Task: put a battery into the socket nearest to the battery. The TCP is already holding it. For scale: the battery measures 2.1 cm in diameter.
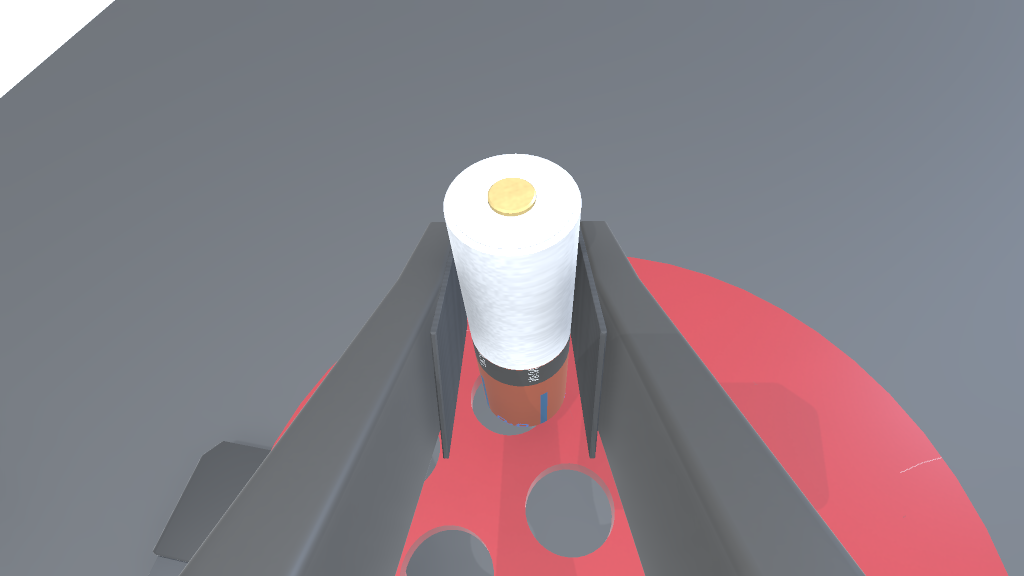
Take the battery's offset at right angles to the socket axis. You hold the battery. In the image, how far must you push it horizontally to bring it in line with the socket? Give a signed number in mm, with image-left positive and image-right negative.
+4.0 mm

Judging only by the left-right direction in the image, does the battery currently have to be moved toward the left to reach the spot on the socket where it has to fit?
Yes

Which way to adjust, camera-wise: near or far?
Far.
